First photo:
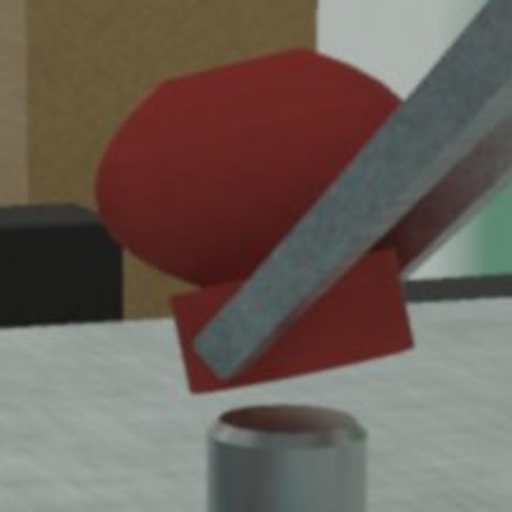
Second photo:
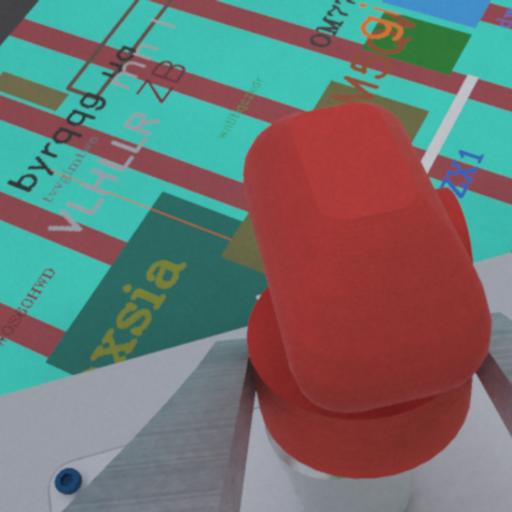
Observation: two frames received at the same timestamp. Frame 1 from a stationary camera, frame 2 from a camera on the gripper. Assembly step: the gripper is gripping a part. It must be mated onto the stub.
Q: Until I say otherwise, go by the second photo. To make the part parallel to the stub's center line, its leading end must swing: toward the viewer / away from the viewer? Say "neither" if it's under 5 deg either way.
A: Away
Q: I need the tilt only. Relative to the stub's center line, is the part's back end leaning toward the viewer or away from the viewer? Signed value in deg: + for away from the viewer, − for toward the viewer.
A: +14
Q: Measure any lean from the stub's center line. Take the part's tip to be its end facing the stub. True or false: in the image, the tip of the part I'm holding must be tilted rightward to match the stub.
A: True
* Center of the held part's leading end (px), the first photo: [301, 371]
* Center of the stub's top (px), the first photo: [287, 418]
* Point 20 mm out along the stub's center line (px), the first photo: [288, 291]
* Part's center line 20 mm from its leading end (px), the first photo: [275, 246]
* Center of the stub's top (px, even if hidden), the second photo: [332, 406]
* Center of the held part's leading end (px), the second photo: [364, 388]
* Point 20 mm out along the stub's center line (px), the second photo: [318, 359]
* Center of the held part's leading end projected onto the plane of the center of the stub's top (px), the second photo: [367, 402]
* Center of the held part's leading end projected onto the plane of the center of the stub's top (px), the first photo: [301, 410]
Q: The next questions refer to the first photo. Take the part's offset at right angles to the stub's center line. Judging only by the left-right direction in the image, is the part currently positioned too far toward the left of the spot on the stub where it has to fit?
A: No
